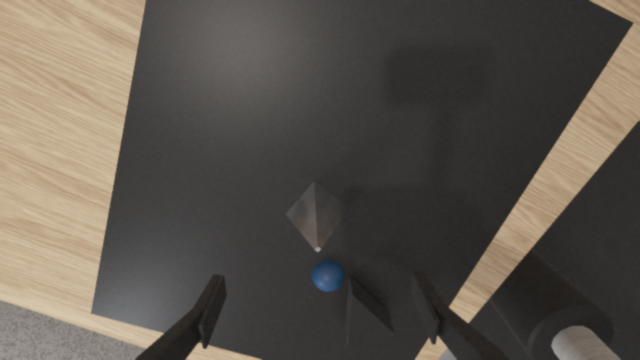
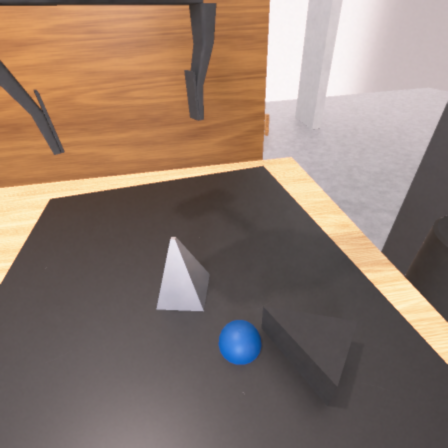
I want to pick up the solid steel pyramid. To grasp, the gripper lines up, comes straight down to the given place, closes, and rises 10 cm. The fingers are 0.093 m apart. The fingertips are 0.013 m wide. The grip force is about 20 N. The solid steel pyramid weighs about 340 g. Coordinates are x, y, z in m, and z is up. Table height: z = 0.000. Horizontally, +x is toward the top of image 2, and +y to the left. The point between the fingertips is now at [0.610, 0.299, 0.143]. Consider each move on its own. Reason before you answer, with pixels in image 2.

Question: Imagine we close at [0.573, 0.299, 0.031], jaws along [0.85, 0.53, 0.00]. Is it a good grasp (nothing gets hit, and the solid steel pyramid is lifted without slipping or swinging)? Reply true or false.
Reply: Open fingertips: [141, 249] and [181, 321]
Their height above the table: 0.031 m
Way in: clear.
The fingers overlap it by 0.006 m from their tips.
They meet a corner or a slope.
That's too steep for friction to hold.
Answer: false

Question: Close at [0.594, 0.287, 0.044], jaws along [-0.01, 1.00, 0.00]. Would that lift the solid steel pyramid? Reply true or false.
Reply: Open fingertips: [121, 253] and [226, 249]
Their height above the table: 0.044 m
Way in: clear.
The fingers overlap it by 0.022 m from their tips.
Width at the pads: 0.016 m
Once gripped, the pads press on it about 15° from head-on.
Weight: about 340 g
Center of mass: [181, 278], 0.005 m horizontally from the middle of where it's gripped
The pads can hold that.
Answer: true

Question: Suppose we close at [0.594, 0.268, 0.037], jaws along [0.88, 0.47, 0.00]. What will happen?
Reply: Open fingertips: [178, 229] and [219, 293]
Their height above the table: 0.037 m
Way in: clear.
The fingers overlap it by 0.010 m from their tips.
They meet a corner or a slope.
That's too steep for friction to hold.
Answer: It slips out as the fingers close.

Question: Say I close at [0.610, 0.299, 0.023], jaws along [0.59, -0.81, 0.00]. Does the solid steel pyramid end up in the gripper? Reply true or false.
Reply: Open fingertips: [120, 279] and [207, 237]
Their height above the table: 0.023 m
Way in: clear.
Between the pads: nothing. They close 0.002 m to the side of it.
Answer: false

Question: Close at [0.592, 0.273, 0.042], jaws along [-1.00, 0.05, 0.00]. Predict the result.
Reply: Open fingertips: [178, 298] and [196, 222]
Their height above the table: 0.042 m
Way in: clear.
The fingers overlap it by 0.021 m from their tips.
Width at the pads: 0.017 m
Once gripped, the pads press on it about 15° from head-on.
Weight: about 340 g
Center of mass: [181, 278], 0.006 m horizontally from the middle of where it's gripped
The pads can hold that.
Answer: It's held firmly, and lifts cleanly.

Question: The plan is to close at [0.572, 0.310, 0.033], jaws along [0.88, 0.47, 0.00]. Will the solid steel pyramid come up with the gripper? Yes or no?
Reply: Open fingertips: [132, 248] and [160, 324]
Their height above the table: 0.033 m
Way in: clear.
Between the pads: nothing. They close 0.009 m to the side of it.
Answer: No
